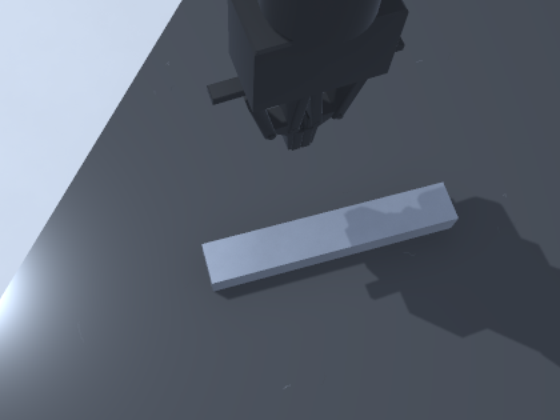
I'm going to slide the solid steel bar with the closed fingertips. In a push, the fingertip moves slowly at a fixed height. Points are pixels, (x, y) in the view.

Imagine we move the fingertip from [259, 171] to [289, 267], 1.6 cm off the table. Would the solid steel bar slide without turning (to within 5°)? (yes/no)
no
